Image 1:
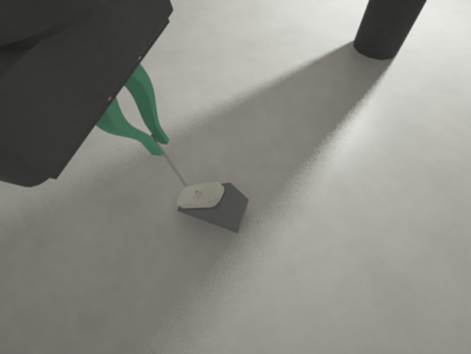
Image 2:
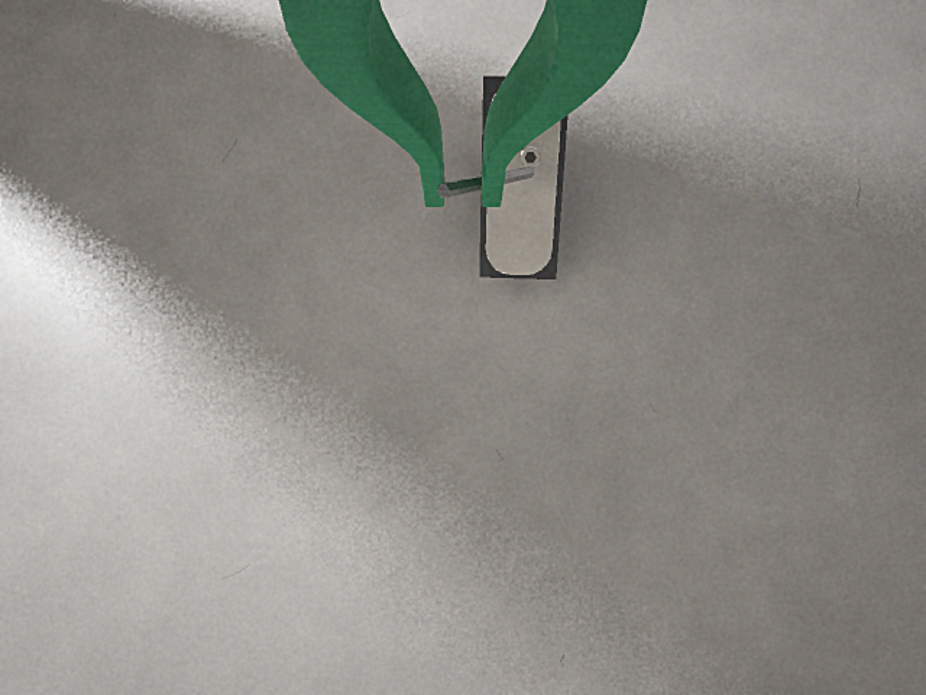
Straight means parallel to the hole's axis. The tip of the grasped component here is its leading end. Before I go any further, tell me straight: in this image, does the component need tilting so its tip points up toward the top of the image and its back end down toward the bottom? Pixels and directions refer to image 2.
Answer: No
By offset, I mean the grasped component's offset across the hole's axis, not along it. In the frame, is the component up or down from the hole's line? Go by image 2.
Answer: It's down from the line in the frame.
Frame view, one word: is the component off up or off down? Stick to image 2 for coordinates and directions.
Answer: down
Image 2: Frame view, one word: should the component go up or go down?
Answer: up
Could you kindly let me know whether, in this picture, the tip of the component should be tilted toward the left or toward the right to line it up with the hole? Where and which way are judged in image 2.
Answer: The tip should be tilted toward the left.
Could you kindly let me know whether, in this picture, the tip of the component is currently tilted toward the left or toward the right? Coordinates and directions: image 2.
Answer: The tip is tilted toward the right.
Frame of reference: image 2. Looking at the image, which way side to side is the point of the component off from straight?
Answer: Right
